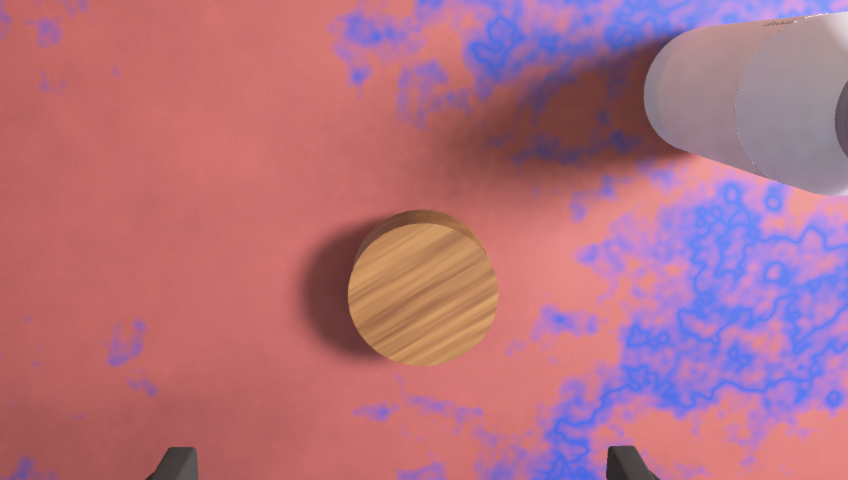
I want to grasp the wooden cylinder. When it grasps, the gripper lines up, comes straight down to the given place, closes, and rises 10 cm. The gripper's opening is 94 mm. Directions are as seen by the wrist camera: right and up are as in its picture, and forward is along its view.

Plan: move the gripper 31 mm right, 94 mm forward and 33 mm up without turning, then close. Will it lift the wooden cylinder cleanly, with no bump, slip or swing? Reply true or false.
false
